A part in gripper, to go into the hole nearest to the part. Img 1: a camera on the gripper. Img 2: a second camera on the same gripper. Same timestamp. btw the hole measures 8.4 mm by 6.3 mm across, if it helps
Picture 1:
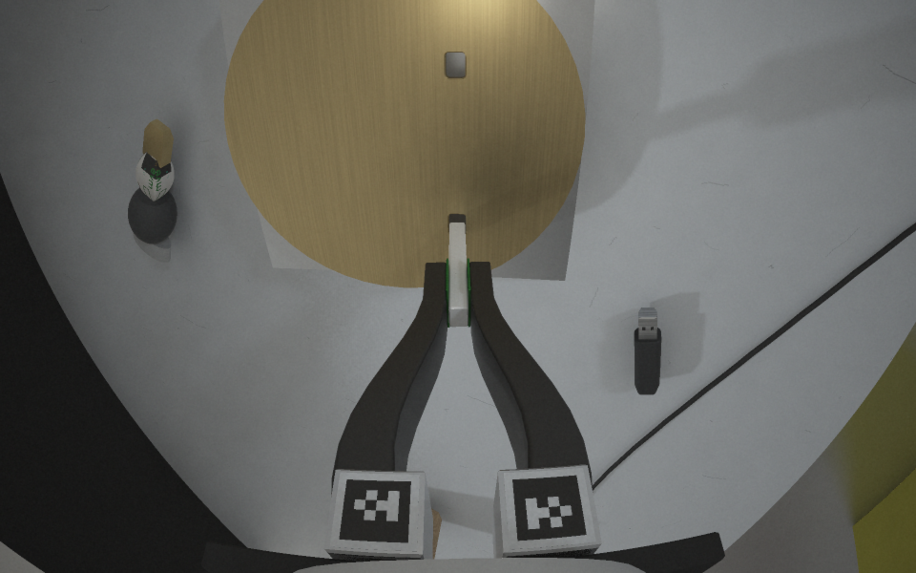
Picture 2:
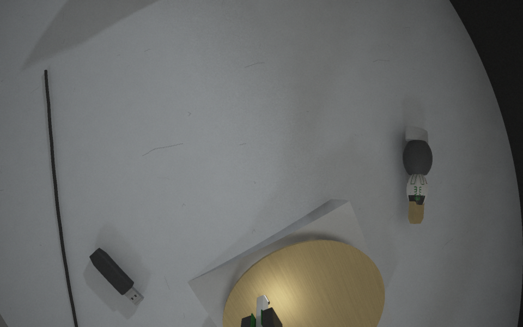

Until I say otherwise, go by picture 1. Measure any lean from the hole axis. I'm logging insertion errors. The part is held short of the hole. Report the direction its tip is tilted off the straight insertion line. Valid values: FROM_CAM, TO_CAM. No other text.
TO_CAM
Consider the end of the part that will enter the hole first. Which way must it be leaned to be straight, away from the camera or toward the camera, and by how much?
Away from the camera, 2°
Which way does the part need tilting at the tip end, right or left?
Right
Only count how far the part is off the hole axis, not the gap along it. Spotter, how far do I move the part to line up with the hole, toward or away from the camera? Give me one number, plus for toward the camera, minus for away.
+1.7 mm
